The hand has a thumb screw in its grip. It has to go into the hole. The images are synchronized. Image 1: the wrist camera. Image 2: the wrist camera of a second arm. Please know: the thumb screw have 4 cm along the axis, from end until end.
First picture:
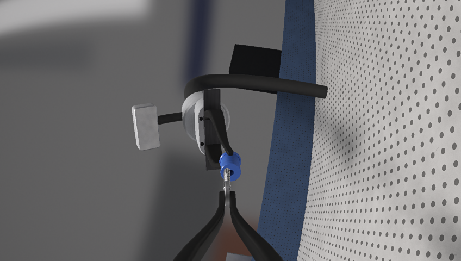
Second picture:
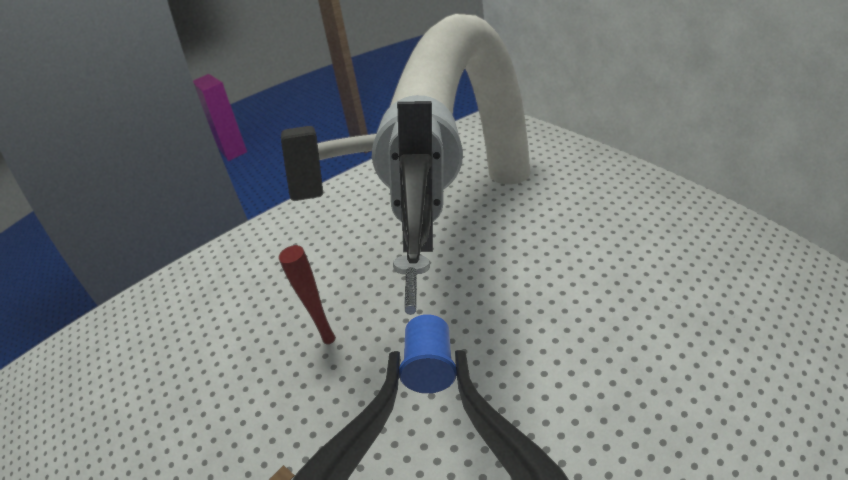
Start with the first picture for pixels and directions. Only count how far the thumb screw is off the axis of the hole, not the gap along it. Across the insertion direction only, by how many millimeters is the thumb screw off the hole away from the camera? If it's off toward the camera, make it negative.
-6.5 mm

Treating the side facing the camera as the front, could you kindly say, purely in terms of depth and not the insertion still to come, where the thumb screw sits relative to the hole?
In front of it

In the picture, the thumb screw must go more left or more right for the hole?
More right

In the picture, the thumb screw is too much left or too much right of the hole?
Too much left
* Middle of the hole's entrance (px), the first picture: (230, 172)
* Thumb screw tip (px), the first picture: (226, 170)
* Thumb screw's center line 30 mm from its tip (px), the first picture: (227, 190)
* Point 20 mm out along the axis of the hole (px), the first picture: (231, 184)
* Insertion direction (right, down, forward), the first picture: [-0.02, -0.30, 0.95]
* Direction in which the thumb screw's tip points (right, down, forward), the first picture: [-0.02, -0.29, 0.96]
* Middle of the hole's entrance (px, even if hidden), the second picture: (427, 330)
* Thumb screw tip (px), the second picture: (410, 310)
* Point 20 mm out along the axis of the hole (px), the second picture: (426, 299)
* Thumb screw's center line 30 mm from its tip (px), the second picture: (411, 268)
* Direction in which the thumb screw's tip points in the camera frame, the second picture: [0.01, 0.49, -0.87]
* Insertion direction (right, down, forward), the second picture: [0.00, 0.49, -0.87]
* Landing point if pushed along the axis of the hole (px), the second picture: (409, 324)
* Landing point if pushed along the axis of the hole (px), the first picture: (226, 165)

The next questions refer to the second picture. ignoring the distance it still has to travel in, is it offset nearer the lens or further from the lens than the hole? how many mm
nearer the lens, 3.0 mm

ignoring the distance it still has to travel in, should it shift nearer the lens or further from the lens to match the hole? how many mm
further from the lens, 3.0 mm

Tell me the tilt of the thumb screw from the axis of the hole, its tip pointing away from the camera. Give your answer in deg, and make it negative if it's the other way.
0
